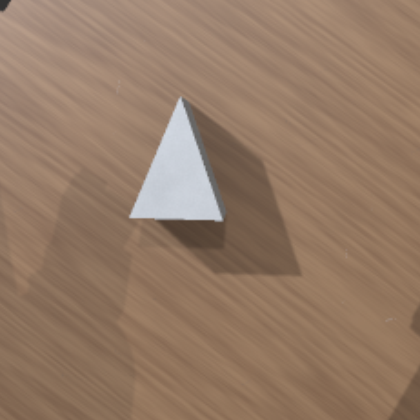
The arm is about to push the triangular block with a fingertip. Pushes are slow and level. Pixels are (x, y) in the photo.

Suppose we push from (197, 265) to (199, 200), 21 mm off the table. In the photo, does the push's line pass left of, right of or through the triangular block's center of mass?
Right of it

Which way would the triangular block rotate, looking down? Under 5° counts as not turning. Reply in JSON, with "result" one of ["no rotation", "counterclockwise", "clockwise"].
{"result": "counterclockwise"}
